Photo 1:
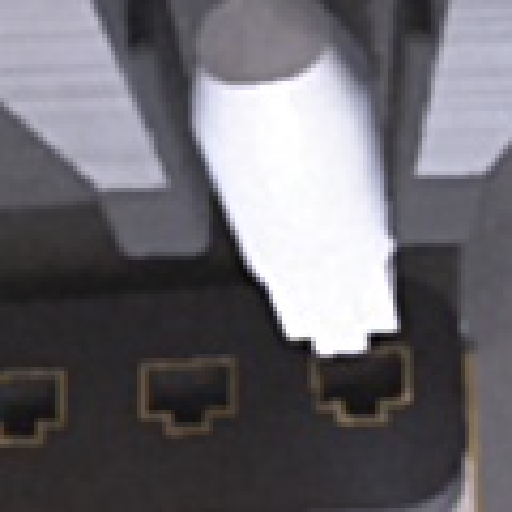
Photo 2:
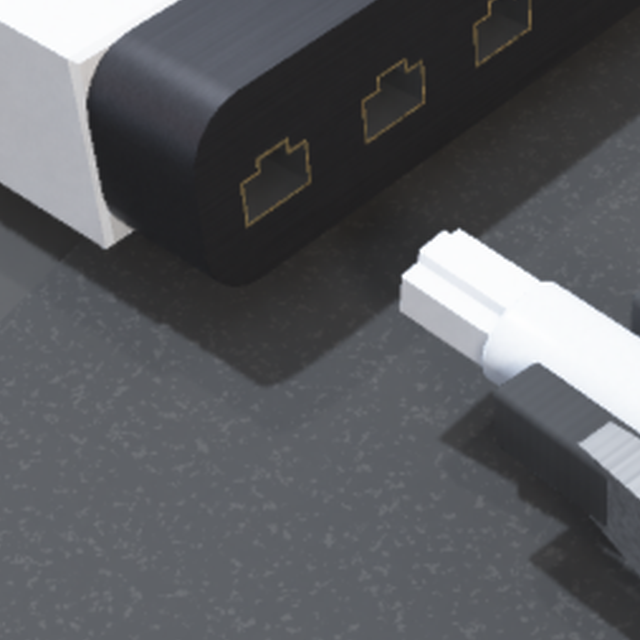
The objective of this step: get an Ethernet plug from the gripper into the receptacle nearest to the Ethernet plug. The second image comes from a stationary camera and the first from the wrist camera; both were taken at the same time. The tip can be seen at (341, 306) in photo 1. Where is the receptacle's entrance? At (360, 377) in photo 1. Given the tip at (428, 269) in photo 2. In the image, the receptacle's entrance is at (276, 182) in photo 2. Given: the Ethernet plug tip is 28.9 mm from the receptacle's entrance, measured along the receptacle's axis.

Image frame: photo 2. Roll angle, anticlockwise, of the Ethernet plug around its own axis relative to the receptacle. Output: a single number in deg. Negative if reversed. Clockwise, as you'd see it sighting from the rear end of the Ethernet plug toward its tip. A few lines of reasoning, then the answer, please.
Across its tip, its midline runs from (399, 292) to (456, 246)
Matched to the receptacle, that would run from (399, 292) to (456, 246)
So it's rolled about 0°
Final answer: 0
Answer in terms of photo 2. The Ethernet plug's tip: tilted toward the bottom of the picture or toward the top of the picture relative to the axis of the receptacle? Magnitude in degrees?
up, 4°
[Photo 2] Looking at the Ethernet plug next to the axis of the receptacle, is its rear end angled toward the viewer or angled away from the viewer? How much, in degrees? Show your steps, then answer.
Tip at (428, 269)
30 mm back along its center line: (609, 388)
If it were straight, that would be at (605, 370)
The difference has a component of 15.0 px away from the viewer
At about 3.57 px/mm, that's 15.0 / 3.57 = 4.2 mm
Its rear end leans asin(4.2 / 30) = 8° that way, so its tip points toward the viewer
Final answer: away, 8°
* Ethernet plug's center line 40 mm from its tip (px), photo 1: (272, 70)
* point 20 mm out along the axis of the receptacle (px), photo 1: (347, 330)
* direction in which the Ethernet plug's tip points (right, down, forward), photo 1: [0.16, 0.30, 0.94]
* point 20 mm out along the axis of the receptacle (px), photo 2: (380, 242)
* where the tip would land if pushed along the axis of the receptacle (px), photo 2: (275, 182)
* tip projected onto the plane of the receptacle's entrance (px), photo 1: (361, 378)
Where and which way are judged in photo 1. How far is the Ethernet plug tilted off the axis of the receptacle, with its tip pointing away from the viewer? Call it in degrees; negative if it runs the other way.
-9
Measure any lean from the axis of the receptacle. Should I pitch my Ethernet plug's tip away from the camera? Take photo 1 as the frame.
Yes.
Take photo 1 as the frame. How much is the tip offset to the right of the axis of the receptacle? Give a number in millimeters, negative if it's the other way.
+0.1
